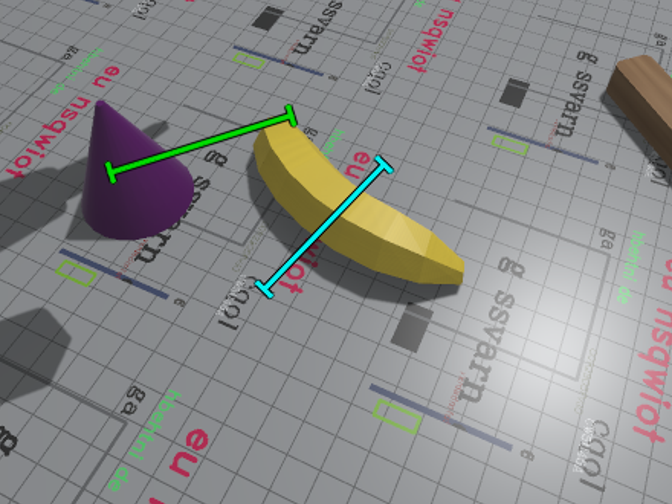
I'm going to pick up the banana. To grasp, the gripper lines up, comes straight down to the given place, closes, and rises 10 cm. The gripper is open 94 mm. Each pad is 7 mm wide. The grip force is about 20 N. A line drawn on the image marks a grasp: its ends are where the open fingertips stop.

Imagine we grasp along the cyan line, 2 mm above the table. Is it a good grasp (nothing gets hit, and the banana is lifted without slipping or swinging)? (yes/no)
yes
